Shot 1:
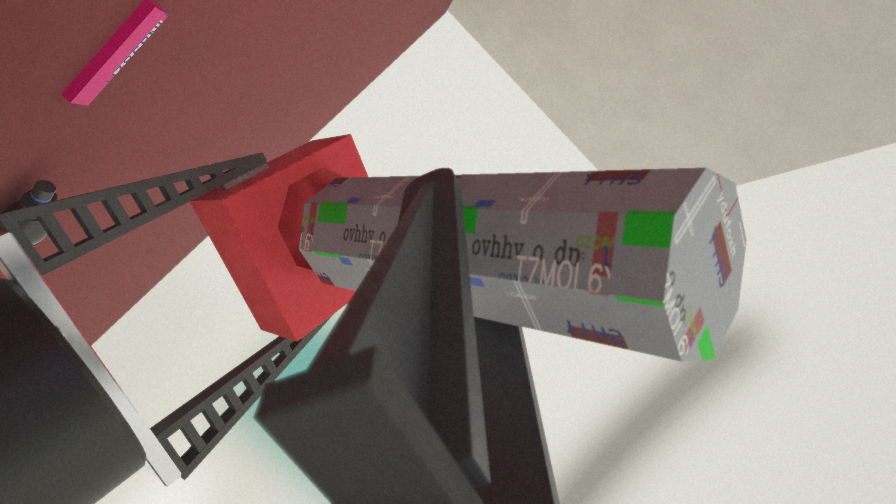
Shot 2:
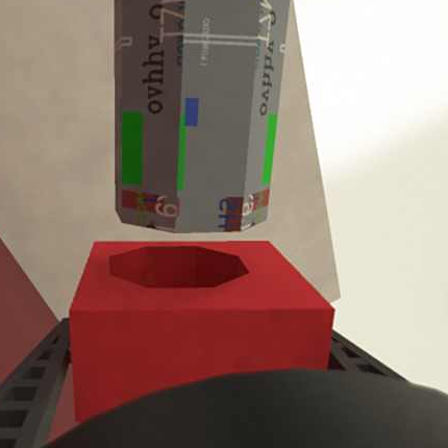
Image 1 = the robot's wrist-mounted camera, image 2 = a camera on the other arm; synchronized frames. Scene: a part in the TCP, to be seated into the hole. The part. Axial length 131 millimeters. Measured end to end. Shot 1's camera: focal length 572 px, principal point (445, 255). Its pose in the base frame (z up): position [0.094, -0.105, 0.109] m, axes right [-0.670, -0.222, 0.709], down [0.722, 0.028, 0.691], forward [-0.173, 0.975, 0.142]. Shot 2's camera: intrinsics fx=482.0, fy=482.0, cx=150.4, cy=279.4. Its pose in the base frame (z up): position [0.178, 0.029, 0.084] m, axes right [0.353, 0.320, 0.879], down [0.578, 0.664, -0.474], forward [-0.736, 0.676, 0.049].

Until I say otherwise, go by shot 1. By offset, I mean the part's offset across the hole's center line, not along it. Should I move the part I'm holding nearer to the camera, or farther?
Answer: I should move it farther.
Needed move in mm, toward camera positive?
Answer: -0.8 mm
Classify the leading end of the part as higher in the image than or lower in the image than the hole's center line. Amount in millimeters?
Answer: Lower, 3.9 mm
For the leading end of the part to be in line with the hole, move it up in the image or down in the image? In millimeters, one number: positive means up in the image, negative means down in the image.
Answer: 3.9
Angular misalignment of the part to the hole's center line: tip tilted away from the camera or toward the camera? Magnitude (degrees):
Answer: 0°
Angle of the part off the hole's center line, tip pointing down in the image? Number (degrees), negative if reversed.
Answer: -1
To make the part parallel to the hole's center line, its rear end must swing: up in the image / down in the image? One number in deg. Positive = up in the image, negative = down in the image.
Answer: 1
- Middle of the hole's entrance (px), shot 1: (327, 222)
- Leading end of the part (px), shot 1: (347, 233)
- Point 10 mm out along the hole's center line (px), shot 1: (342, 222)
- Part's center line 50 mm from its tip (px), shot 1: (440, 242)
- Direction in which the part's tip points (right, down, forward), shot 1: [-0.69, -0.08, 0.72]
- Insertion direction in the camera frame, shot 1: [-0.70, -0.06, 0.71]
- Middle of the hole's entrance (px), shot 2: (175, 264)
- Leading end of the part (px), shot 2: (188, 214)
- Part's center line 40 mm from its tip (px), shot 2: (196, 52)
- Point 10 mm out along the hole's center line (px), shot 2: (176, 230)
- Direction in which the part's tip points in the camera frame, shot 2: [-0.02, 0.94, 0.35]
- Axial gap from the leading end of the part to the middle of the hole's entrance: 14.9 mm
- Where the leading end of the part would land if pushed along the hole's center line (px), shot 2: (187, 266)
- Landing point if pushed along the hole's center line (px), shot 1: (325, 232)
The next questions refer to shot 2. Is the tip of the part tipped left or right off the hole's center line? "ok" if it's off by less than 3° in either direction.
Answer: ok
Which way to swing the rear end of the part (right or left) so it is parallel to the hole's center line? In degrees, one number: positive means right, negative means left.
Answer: -1
